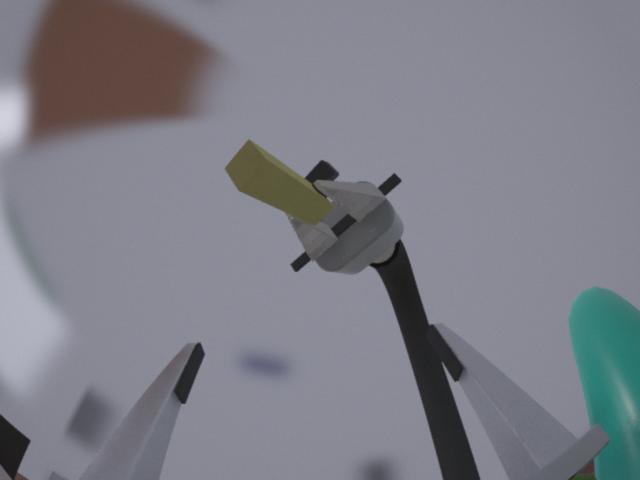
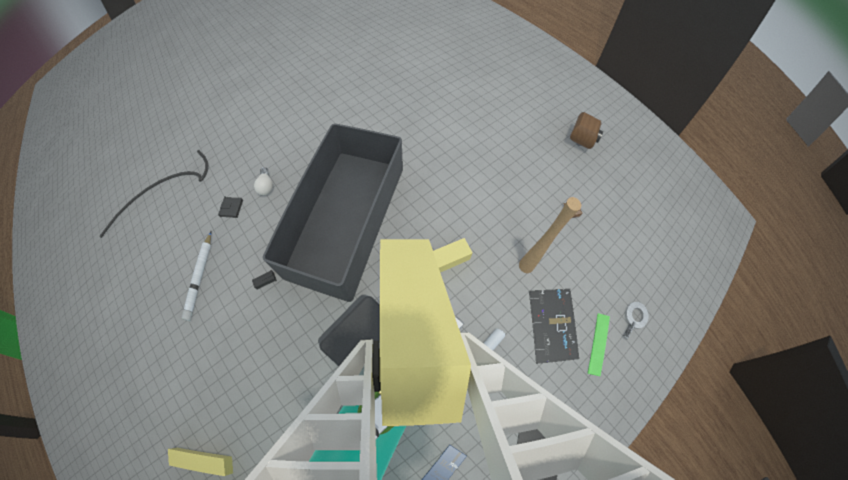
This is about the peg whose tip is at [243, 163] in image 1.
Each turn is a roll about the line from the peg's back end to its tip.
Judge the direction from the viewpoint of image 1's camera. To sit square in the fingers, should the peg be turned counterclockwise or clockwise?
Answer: Clockwise
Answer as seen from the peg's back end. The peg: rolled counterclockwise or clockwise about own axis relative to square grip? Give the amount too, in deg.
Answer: 4 degrees clockwise
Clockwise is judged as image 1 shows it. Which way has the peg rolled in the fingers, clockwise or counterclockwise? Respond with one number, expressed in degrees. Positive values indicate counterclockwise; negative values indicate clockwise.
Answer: 4
